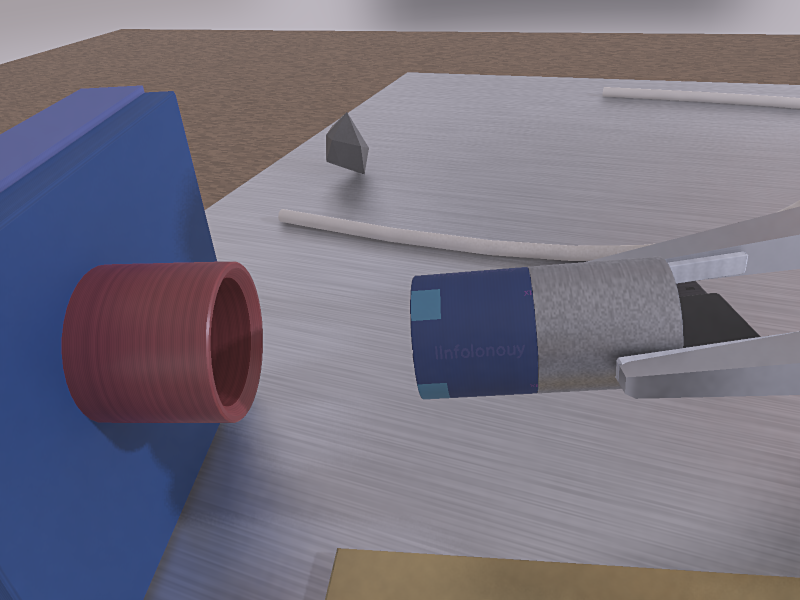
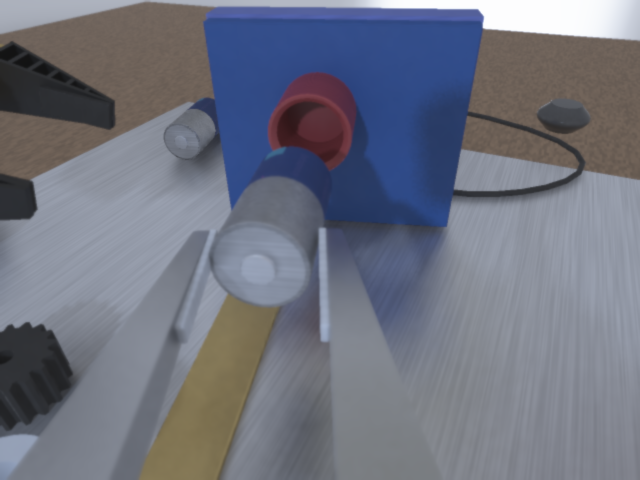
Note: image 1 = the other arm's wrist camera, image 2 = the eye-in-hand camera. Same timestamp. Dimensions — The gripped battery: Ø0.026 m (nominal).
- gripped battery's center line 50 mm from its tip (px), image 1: (665, 320)
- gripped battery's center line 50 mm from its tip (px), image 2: (259, 268)
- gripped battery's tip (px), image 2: (294, 182)
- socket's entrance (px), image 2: (309, 136)
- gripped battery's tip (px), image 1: (417, 337)
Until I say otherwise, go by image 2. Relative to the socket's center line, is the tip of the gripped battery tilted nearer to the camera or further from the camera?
further
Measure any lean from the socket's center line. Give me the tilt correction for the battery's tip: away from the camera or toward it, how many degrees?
Toward the camera, 4°
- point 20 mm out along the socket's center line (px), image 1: (330, 340)
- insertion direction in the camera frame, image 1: [-0.99, 0.02, 0.10]
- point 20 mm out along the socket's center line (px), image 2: (301, 158)
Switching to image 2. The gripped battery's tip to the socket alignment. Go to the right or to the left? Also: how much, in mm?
left, 0.5 mm
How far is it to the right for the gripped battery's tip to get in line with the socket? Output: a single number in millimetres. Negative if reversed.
-0.5
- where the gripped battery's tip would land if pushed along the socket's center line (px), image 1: (239, 339)
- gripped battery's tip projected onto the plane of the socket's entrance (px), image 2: (310, 136)
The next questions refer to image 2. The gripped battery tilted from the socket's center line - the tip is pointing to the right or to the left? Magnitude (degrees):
right, 1°
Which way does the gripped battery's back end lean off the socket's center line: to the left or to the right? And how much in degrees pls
left, 1°
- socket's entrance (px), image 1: (239, 341)
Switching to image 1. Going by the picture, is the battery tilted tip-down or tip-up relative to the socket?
tip-down
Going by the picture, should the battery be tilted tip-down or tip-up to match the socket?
tip-up
